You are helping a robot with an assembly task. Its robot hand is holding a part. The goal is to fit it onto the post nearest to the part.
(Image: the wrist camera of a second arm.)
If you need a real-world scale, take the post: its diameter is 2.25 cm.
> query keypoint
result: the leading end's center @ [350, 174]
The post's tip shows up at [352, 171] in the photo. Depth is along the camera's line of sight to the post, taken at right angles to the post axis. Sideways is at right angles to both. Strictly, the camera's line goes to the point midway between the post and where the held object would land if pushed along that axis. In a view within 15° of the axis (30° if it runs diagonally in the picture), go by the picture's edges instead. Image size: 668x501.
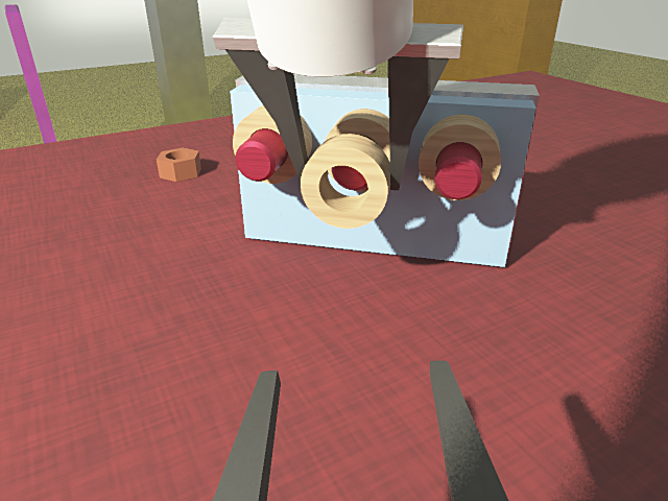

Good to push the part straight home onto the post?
Yes. It's lined up and straight, so push it straight on.
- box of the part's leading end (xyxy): [310, 133, 392, 212]
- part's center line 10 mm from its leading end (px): [346, 182]
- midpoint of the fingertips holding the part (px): [349, 182]
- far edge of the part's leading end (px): [333, 206]
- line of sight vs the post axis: 25°
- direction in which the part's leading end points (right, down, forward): [0.21, -0.50, 0.84]
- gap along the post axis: 3.5 mm
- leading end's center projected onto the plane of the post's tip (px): [352, 171]
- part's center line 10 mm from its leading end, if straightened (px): [346, 182]
